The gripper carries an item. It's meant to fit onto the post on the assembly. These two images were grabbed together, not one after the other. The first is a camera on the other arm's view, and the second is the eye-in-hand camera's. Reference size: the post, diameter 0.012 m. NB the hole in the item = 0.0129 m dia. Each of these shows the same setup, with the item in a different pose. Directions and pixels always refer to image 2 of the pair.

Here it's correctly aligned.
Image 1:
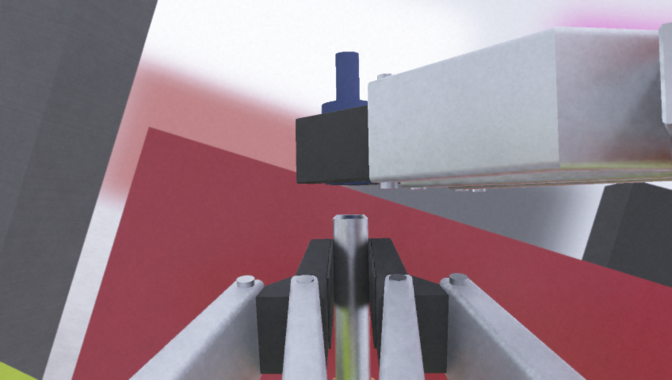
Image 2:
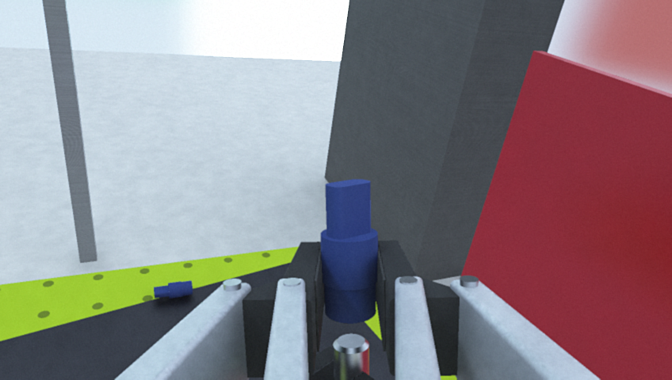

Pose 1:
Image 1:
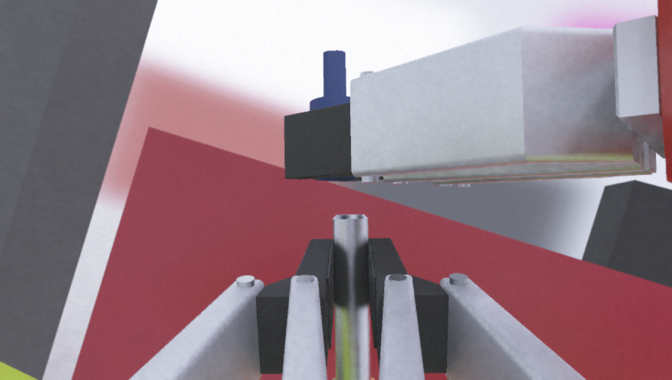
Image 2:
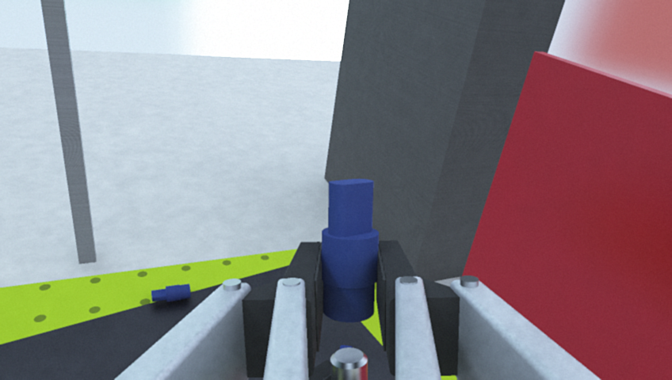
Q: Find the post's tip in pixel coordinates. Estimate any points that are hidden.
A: x=348, y=355

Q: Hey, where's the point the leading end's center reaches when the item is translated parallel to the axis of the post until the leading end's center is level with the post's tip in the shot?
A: x=349, y=346
